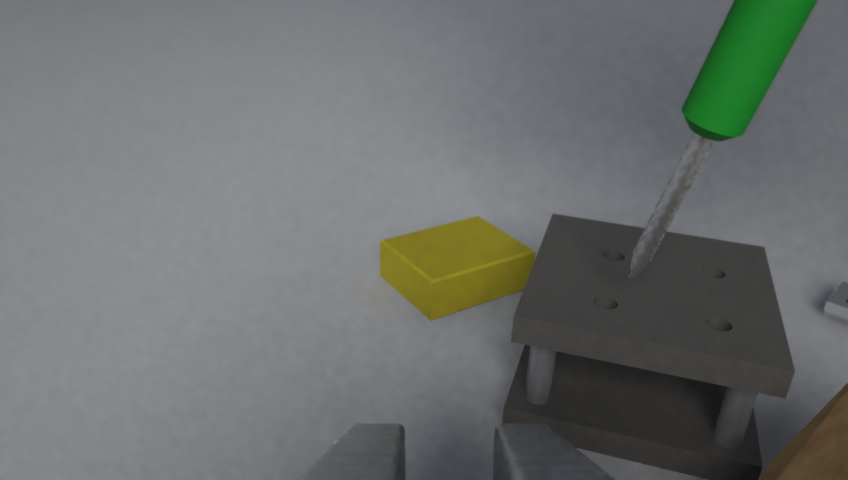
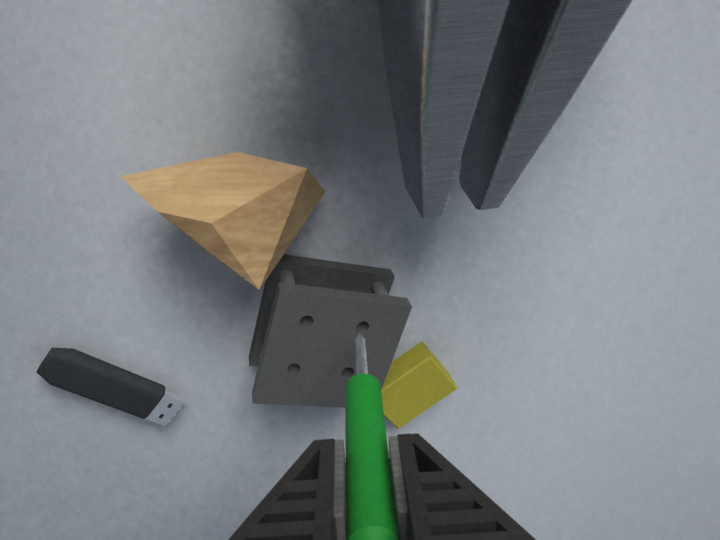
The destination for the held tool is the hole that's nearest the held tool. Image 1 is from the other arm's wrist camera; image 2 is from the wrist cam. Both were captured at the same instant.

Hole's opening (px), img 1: (605, 303)
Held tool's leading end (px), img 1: (630, 278)
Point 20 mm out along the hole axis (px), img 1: (622, 205)
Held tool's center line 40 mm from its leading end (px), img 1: (738, 71)
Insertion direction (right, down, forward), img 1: [-0.03, 0.89, 0.45]
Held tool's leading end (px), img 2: (359, 333)
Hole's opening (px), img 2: (362, 326)
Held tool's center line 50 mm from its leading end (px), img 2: (365, 431)
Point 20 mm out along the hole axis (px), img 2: (377, 363)
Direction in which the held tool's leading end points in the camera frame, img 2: [-0.03, -0.37, 0.93]
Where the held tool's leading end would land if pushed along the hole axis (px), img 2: (354, 321)
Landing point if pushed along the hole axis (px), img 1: (623, 311)
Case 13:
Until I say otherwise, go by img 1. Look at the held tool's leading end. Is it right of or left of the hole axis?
Right
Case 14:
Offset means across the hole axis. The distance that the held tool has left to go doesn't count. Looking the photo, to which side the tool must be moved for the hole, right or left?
Left
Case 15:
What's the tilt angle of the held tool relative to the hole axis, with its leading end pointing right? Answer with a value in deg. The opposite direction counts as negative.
-13.5
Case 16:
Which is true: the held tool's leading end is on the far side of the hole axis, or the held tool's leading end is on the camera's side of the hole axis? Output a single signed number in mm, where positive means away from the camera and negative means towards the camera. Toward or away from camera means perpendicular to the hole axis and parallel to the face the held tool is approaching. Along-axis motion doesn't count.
-1.8
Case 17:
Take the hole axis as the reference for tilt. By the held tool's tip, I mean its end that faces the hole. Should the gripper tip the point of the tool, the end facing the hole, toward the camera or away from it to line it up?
Toward the camera
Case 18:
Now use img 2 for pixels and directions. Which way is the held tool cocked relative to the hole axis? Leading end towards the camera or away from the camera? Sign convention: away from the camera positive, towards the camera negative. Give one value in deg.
11.7
